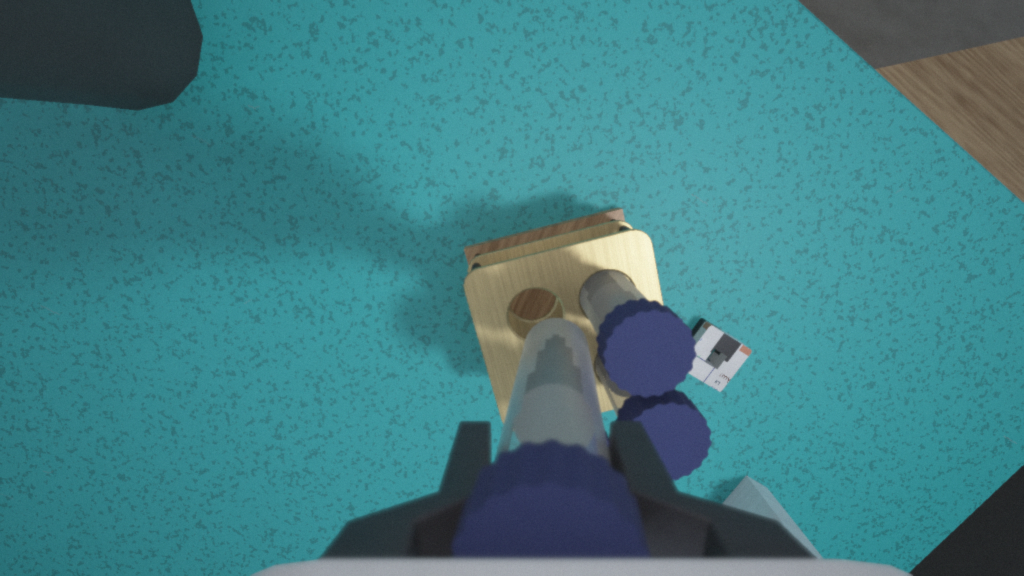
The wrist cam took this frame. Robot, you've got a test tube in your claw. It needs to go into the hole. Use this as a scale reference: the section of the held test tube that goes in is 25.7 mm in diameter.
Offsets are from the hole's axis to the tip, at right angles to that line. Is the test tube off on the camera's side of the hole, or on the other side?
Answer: the other side
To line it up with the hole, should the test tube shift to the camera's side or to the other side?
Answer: the camera's side
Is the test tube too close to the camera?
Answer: No.
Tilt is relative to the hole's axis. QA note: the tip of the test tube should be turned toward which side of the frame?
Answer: Left
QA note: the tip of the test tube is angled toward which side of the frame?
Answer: Right
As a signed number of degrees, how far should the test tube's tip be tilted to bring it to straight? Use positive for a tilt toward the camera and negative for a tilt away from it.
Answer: +7°
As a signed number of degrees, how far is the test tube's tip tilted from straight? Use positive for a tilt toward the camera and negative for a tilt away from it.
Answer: -7°
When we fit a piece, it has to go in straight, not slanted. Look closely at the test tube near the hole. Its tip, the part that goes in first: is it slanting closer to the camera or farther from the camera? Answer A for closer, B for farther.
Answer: B
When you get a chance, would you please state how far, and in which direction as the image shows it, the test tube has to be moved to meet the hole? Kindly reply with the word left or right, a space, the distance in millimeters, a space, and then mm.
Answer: left 5.0 mm
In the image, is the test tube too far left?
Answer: No
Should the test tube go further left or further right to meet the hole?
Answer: left
